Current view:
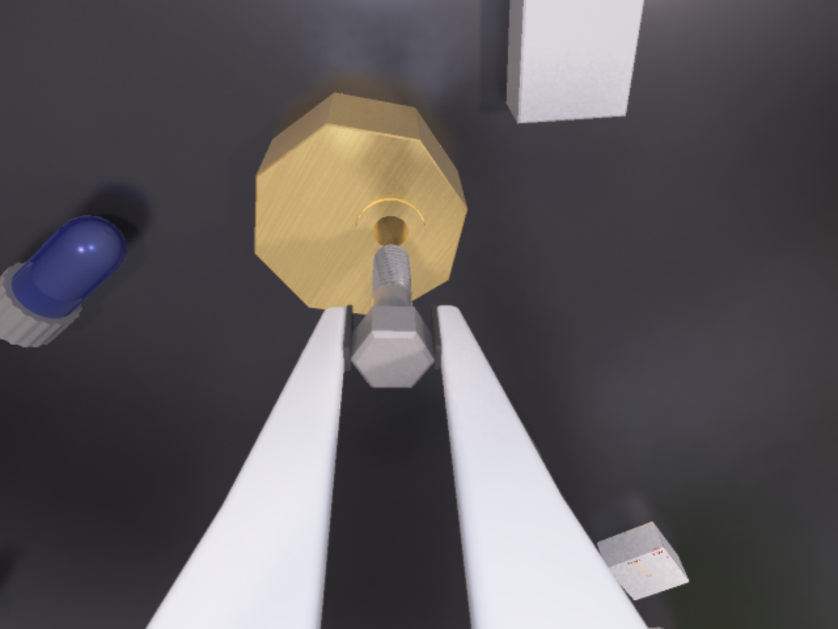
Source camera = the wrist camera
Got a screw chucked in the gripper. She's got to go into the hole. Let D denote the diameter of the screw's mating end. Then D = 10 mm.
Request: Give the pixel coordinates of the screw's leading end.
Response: (391, 259)
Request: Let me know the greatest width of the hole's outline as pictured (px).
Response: 35 px
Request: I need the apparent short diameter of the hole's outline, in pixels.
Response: 31 px
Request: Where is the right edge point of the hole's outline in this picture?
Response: (408, 231)
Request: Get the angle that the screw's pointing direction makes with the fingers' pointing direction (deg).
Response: 0°
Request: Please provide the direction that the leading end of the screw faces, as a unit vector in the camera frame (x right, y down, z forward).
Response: [-0.05, -0.60, 0.80]
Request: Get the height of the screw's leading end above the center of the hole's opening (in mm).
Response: 16 mm
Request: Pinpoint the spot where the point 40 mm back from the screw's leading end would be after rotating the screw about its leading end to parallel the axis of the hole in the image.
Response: (393, 356)
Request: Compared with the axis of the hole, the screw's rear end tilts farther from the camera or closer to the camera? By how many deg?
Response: 0°
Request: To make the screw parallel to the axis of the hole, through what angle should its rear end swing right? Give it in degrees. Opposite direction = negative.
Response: 0
